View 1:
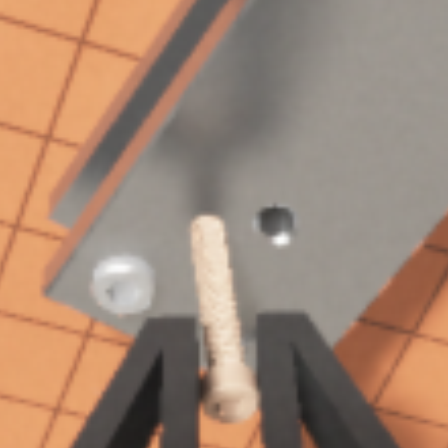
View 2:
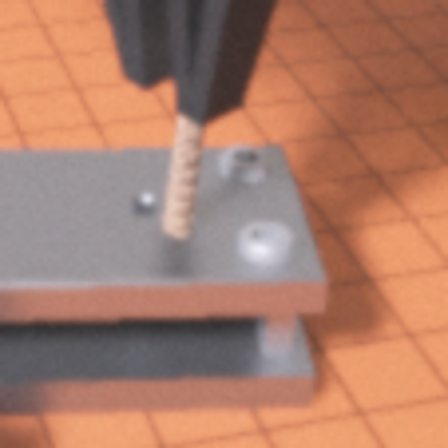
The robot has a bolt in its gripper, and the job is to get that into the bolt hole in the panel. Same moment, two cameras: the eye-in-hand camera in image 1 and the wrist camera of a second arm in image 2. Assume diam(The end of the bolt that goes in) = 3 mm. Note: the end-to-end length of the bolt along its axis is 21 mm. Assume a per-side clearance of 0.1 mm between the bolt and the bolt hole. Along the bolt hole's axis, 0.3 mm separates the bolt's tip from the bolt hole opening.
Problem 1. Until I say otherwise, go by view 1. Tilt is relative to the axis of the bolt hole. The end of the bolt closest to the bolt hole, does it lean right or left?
It leans left.

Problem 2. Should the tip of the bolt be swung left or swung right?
It should be swung right.

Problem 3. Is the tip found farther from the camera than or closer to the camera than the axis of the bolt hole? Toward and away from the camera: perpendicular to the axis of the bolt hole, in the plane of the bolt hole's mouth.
Closer

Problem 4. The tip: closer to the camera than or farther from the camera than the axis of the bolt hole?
Closer

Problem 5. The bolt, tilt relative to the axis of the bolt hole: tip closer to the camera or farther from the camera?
Closer

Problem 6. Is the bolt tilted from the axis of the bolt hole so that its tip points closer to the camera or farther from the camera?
Closer
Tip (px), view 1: (206, 227)
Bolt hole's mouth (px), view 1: (276, 224)
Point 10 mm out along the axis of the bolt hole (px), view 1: (286, 293)
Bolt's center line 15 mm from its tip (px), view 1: (223, 352)
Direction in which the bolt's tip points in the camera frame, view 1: [-0.09, -0.65, 0.76]
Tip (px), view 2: (177, 229)
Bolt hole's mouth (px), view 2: (142, 205)
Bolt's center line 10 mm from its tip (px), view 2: (189, 142)
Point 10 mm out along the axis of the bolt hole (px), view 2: (145, 124)
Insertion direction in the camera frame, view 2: [-0.02, 0.82, 0.57]
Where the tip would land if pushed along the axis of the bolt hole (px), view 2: (177, 232)
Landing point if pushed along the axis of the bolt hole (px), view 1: (206, 225)

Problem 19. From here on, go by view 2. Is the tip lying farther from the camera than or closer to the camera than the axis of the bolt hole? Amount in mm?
5 mm closer

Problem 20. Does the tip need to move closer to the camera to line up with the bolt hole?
No
